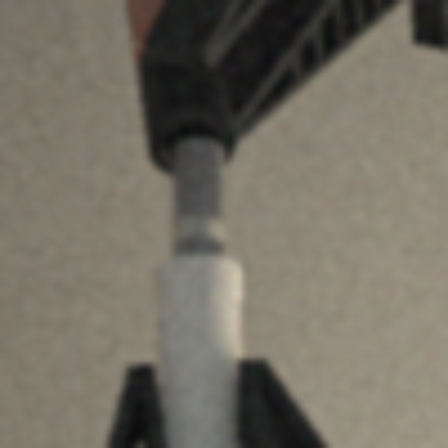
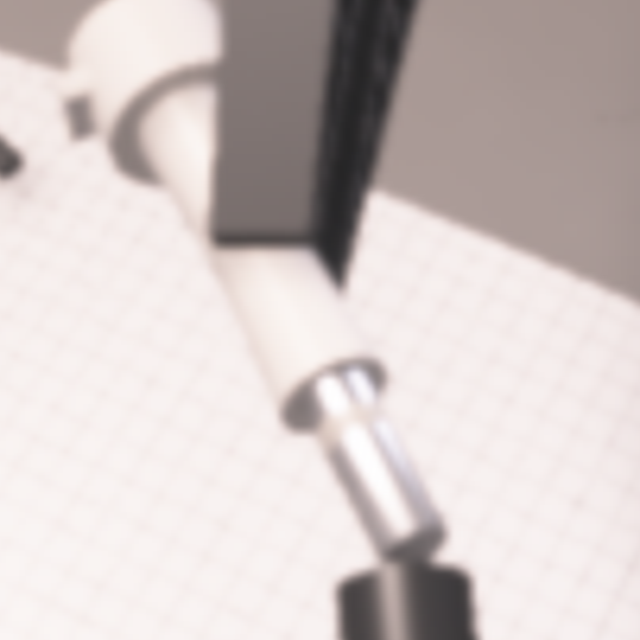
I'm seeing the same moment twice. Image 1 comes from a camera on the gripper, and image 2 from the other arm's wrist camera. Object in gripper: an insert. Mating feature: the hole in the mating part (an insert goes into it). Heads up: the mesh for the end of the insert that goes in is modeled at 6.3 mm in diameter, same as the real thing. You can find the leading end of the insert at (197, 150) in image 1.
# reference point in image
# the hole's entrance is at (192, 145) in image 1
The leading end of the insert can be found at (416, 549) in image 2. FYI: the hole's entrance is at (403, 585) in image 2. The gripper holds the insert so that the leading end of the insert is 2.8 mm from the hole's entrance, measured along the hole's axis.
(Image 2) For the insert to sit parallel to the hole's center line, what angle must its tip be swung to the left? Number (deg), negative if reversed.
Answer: 20
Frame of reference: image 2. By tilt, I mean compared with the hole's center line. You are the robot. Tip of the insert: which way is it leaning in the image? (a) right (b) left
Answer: a
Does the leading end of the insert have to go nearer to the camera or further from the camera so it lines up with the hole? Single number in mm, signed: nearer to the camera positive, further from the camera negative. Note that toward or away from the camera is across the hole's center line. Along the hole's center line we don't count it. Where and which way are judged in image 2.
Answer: 0
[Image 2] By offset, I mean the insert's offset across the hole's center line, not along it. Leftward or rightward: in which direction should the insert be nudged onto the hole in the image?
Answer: Leftward
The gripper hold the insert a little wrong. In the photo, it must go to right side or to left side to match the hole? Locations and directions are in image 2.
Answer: Left side
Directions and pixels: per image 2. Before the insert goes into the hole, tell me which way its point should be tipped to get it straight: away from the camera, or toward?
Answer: Away
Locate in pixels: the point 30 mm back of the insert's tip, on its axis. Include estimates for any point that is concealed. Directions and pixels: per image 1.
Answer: (198, 379)
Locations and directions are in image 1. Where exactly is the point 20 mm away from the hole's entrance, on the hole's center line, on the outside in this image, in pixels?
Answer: (213, 254)
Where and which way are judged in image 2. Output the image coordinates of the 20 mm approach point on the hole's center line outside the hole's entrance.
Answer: (382, 365)
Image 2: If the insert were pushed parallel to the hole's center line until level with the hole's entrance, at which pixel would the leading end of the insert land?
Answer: (419, 582)
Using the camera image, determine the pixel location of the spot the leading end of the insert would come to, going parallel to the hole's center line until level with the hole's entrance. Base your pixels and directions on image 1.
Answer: (194, 136)
